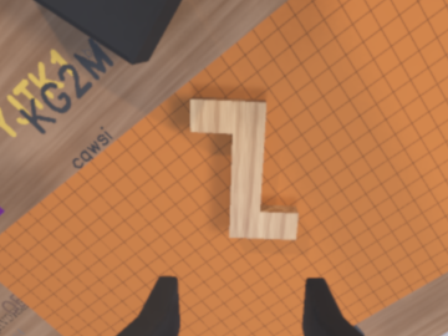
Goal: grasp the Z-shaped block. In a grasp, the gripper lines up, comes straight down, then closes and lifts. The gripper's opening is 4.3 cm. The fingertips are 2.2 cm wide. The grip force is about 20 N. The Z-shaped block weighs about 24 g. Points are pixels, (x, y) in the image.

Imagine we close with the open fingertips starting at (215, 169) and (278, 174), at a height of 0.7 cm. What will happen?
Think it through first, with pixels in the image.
Way in: clear.
The fingers overlap it by 0.6 cm from their tips.
Width at the pads: 2.0 cm
Once gripped, the pads press on it head-on.
Weight: about 24 g
Center of mass: (246, 171), 0.1 cm horizontally from the middle of where it's gripped
The pads can hold that.
Answer: It's held firmly, and lifts cleanly.
